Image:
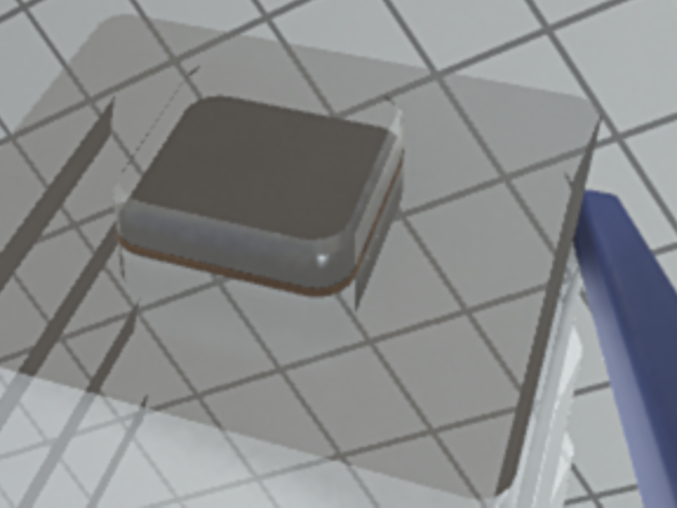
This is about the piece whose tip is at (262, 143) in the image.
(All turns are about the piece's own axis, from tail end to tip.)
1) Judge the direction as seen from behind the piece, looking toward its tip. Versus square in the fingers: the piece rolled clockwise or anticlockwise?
Anticlockwise
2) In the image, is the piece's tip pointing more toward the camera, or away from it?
Toward
